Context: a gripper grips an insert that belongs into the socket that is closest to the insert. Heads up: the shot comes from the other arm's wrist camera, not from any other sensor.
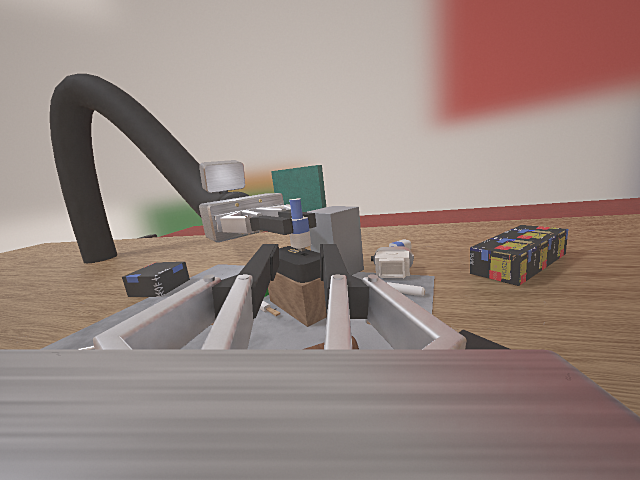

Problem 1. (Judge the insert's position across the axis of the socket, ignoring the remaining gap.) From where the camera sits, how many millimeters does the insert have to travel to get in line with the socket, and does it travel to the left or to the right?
2.5 mm, to the right
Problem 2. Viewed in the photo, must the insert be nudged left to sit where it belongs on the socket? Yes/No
No
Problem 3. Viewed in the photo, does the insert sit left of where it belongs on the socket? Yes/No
Yes
